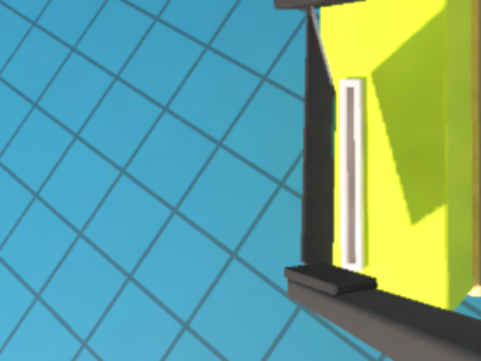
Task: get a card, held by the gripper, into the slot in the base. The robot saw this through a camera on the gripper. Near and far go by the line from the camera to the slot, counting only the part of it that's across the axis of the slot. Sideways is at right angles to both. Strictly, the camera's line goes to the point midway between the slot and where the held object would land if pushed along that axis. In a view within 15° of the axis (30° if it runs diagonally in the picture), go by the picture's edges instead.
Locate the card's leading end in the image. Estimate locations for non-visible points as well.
(333, 181)
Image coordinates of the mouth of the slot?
(350, 175)
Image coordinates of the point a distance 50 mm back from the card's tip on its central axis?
(320, 154)
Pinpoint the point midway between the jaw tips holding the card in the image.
(298, 136)
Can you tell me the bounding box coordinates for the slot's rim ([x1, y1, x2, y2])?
[345, 86, 355, 264]
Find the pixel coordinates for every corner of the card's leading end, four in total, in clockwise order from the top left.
(333, 97), (336, 97), (333, 269), (330, 269)
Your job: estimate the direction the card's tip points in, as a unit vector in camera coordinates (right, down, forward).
[0.31, 0.24, 0.92]
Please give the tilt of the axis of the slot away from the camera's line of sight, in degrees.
20°
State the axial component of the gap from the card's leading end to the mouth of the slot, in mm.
15.6 mm
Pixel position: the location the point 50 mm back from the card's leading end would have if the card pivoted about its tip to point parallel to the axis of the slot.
(264, 205)
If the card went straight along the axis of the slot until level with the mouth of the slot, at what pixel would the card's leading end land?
(350, 175)
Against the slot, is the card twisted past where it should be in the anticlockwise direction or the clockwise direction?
anticlockwise
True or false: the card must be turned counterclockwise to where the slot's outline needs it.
False
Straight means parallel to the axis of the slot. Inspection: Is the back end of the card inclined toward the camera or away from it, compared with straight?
The back end is inclined 20° toward the camera.
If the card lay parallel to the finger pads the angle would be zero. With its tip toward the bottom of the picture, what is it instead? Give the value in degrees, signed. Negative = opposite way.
15
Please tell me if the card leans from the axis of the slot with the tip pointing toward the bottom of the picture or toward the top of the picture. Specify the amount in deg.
down, 8°
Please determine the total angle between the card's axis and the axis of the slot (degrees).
22°
